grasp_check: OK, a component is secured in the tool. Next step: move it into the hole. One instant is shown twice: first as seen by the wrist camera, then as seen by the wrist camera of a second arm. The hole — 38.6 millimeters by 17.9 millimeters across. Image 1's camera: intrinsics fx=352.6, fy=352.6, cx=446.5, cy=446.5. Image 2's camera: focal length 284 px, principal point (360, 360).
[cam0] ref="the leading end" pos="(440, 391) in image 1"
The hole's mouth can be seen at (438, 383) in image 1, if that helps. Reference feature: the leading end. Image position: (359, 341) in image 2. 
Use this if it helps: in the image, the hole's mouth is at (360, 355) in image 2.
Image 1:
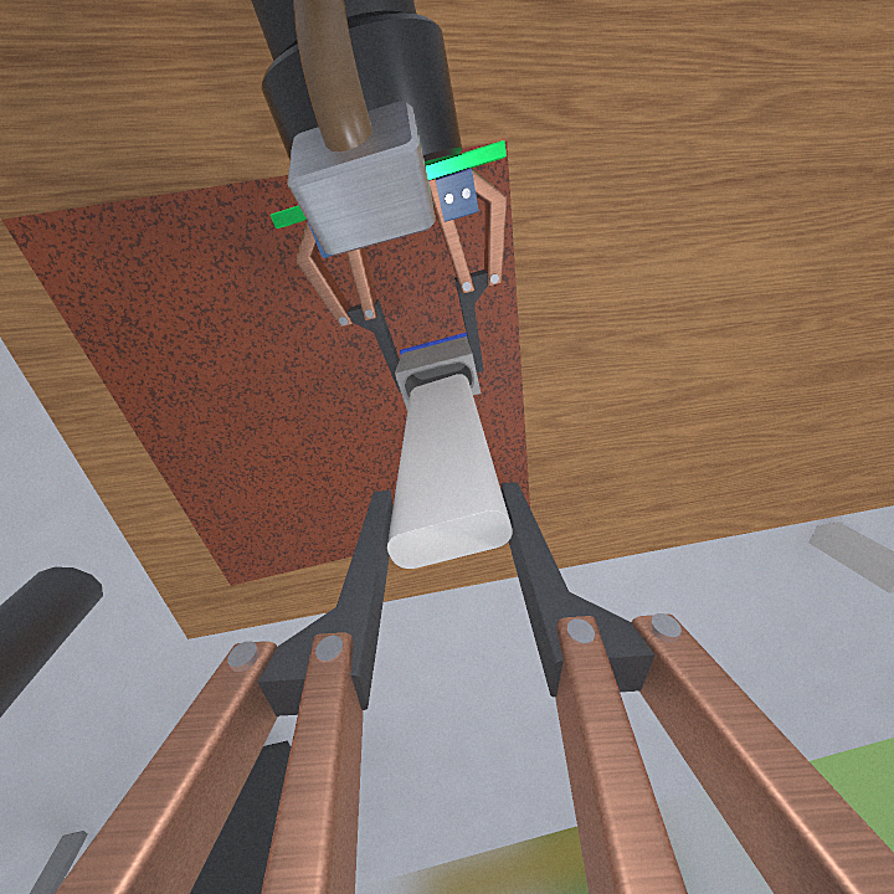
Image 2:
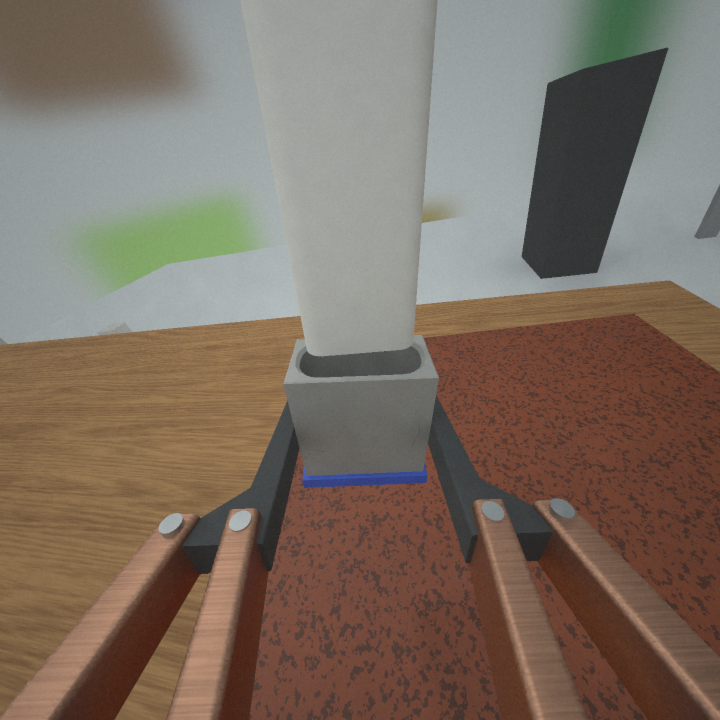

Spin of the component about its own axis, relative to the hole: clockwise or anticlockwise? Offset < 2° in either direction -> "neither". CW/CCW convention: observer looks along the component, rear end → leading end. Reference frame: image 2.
anticlockwise
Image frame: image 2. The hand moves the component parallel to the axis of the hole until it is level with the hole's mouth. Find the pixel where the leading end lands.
(360, 349)
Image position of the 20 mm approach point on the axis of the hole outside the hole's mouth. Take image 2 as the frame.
(357, 297)
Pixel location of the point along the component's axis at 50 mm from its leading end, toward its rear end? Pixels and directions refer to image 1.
(442, 430)
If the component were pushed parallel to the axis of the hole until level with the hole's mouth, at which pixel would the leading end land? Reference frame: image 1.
(440, 389)
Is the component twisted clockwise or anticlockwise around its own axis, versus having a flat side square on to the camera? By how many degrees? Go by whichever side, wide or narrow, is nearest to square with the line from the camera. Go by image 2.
anticlockwise, 2°
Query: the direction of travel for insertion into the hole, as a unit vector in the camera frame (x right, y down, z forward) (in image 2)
[0.03, 0.81, 0.59]
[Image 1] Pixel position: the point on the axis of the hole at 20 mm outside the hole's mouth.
(438, 396)
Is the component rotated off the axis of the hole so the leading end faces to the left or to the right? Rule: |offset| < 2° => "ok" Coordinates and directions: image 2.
ok
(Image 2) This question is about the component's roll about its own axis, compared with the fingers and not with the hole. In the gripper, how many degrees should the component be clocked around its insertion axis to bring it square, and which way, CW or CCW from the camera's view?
14° CW
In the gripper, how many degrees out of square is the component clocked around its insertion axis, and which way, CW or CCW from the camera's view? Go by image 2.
14° CCW
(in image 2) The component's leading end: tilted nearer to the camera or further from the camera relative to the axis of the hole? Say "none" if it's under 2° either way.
none
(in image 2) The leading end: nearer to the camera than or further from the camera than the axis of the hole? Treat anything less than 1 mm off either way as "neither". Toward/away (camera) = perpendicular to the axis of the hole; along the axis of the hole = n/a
further
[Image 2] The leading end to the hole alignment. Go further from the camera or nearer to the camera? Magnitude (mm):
nearer, 4 mm
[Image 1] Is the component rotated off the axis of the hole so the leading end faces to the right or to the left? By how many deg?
left, 1°
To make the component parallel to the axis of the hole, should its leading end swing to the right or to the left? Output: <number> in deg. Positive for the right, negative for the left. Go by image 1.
+1
